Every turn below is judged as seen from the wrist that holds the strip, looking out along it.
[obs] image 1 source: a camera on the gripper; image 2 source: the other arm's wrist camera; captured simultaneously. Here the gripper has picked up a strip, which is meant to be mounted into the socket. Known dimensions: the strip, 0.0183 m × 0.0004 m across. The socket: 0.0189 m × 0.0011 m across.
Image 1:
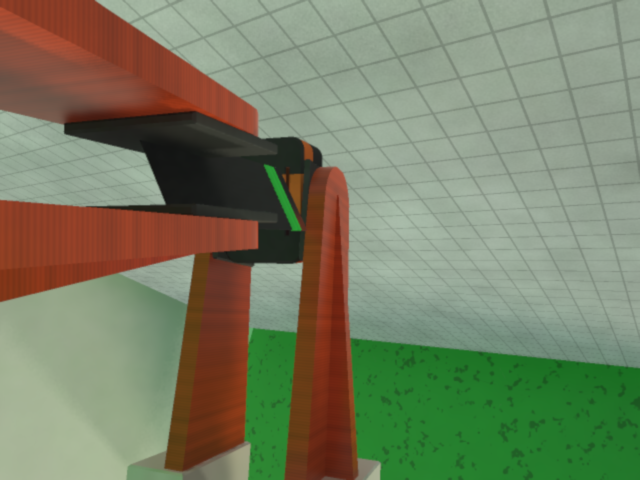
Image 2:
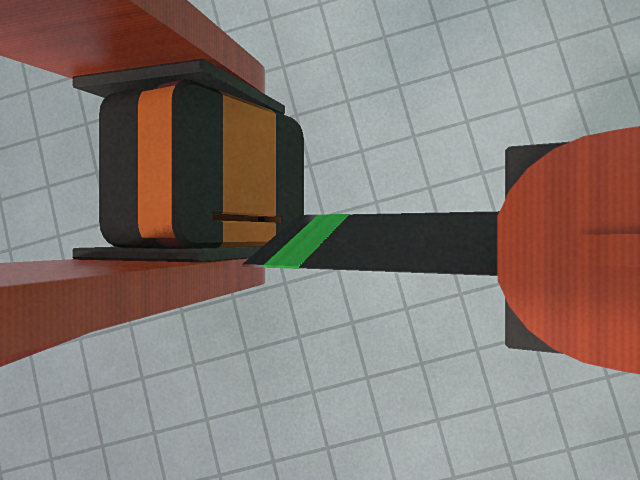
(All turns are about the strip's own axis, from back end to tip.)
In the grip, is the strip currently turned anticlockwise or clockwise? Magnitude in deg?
Anticlockwise, 26 deg
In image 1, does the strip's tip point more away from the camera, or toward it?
Away
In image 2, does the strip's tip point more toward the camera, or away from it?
Away
